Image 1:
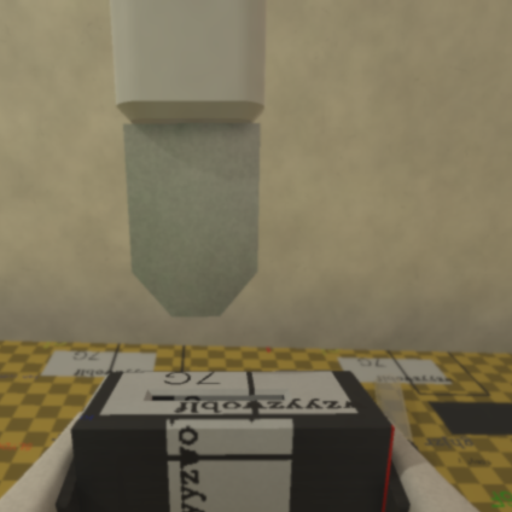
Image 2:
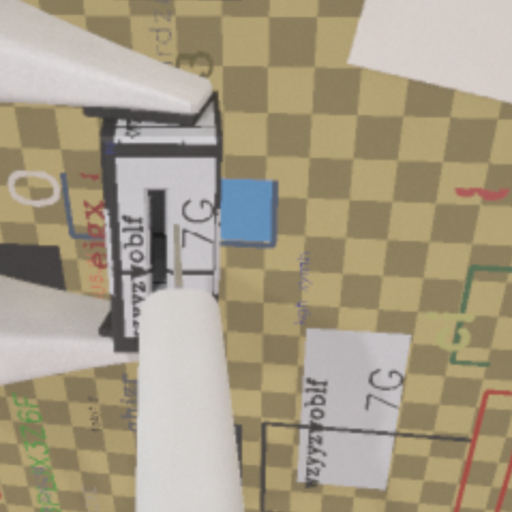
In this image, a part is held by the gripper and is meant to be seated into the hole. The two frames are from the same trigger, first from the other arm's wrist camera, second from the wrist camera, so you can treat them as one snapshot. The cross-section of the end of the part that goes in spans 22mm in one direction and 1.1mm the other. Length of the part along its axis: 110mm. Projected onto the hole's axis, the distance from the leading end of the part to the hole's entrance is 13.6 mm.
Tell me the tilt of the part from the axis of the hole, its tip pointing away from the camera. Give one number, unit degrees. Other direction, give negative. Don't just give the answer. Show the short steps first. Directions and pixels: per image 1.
If it were straight, the part would be seen about 77° from end-on
It's seen about 78° from end-on
Its back end leans 78 - 77 = 1° away from the camera, so its tip points towards the camera
=> -1
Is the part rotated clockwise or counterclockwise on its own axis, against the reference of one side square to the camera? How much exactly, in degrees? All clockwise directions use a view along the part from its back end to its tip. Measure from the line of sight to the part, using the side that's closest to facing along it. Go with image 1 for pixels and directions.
3° clockwise
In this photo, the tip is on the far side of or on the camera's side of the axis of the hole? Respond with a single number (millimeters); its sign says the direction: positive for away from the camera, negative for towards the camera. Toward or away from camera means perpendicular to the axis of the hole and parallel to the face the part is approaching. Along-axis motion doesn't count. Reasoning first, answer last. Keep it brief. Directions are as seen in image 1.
Image 1: tip at (195, 316), hole at (217, 394)
Image 2: tip at (175, 258), hole at (158, 246)
Let g be the gap along the axis, d the offset away from image 1's camera, and s the offset to the right in image 1
s ≈ -3.8 mm
In image 1 it looks 14.1 mm out along the axis: 0.92 g + 0.39 d + 0.01 s = 14.1
In image 2 it looks 3.7 mm across the axis (right is positive): 0.99 d + 0.1 s = 3.7
Solving: g = 13.6 mm, d = 4.1 mm
=> +4.1
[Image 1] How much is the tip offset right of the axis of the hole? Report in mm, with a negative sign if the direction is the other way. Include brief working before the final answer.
Tip at (195, 316), hole at (217, 394)
Gap along the axis ≈ 13.6 mm
Pushed straight in, it lands at (197, 386)
Its miss has a component of 20.4 px left
Scale that way ≈ 5.39 px/mm
Offset = 20.4 / 5.39 = 3.8 mm
=> -3.8
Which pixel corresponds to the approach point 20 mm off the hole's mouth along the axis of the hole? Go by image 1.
(217, 284)
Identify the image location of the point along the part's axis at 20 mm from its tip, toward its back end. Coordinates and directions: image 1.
(193, 199)
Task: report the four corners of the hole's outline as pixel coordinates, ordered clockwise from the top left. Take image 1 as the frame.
(151, 391), (284, 390), (286, 398), (148, 399)
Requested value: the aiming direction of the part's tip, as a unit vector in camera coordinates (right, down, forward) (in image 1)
[0.00, 0.96, 0.29]
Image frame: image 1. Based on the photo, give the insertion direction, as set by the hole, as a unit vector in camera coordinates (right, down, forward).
[0.00, 0.95, 0.31]
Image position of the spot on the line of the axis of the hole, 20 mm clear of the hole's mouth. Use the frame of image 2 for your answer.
(155, 291)
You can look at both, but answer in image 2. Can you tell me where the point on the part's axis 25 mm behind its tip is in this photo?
(178, 323)
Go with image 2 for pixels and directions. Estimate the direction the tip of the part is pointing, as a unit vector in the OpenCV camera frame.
[-0.04, -0.64, 0.77]
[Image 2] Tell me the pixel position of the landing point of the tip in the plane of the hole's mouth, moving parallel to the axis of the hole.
(176, 229)
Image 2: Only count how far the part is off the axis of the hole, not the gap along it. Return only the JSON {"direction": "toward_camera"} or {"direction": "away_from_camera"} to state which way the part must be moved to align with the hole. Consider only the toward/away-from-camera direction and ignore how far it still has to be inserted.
{"direction": "away_from_camera"}
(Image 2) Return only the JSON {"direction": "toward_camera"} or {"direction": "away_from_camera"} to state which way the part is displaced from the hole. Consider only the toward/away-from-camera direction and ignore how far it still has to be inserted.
{"direction": "toward_camera"}
